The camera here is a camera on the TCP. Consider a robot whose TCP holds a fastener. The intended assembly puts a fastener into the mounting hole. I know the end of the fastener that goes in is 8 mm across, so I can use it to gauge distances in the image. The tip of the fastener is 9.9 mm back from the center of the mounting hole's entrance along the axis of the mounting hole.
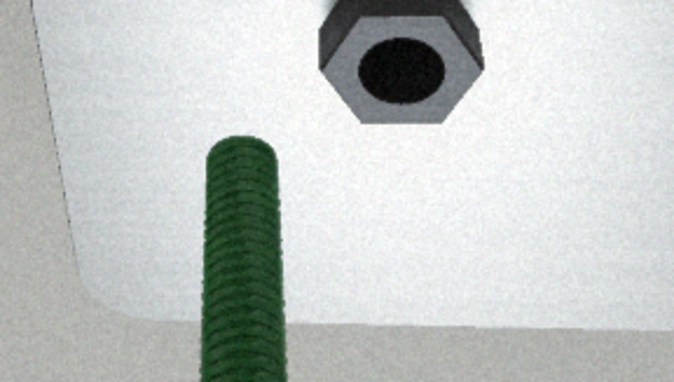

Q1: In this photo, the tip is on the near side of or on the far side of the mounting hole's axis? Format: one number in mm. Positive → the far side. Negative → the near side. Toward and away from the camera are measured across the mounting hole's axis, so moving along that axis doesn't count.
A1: +4.2

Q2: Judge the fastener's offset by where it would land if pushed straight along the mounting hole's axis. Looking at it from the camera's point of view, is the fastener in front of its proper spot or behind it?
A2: behind

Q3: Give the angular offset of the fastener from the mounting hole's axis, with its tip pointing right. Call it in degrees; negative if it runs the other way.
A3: -3

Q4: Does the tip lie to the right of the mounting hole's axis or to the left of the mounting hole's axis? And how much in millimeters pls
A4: 17.2 mm left

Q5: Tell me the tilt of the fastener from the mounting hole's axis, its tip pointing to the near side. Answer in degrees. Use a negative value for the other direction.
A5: +1
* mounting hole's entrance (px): (401, 71)
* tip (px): (242, 159)
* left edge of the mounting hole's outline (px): (358, 70)
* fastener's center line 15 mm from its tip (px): (242, 272)
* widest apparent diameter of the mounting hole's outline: 87 px
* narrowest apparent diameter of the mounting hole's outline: 67 px
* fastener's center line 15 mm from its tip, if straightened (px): (233, 270)
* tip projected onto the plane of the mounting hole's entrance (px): (247, 96)
